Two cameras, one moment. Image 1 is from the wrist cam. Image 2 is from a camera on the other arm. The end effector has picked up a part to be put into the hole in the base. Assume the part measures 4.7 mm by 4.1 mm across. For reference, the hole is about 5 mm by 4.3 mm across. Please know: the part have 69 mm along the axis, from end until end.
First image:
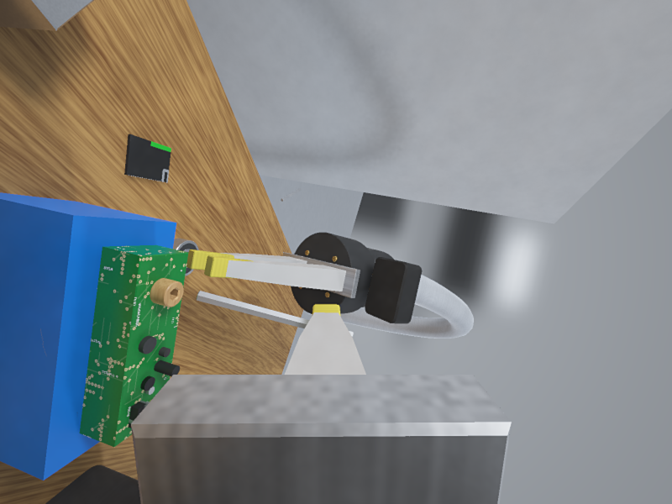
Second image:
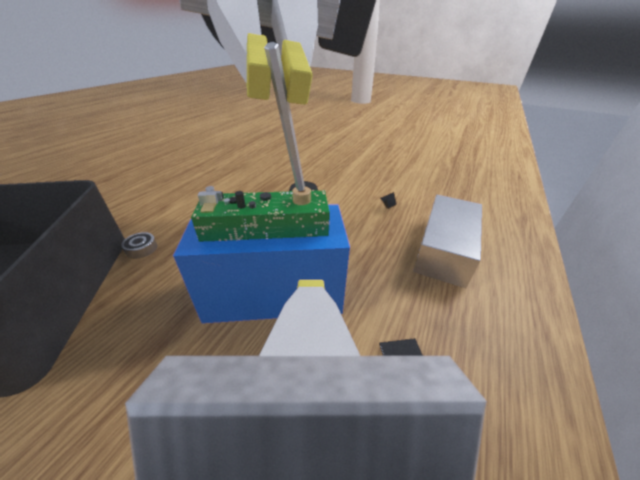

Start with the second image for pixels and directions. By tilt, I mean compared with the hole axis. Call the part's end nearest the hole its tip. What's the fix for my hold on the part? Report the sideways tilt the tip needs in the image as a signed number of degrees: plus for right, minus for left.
-7°
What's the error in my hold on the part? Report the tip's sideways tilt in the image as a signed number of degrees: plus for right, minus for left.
7°
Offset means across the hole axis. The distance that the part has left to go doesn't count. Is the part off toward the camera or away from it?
toward
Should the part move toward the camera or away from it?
away
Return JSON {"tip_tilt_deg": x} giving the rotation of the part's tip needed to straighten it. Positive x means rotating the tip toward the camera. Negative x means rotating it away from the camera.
{"tip_tilt_deg": 20}
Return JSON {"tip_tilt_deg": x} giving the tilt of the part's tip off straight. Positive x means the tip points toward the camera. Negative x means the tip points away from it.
{"tip_tilt_deg": -20}
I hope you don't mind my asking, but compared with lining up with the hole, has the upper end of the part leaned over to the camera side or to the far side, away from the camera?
Camera side
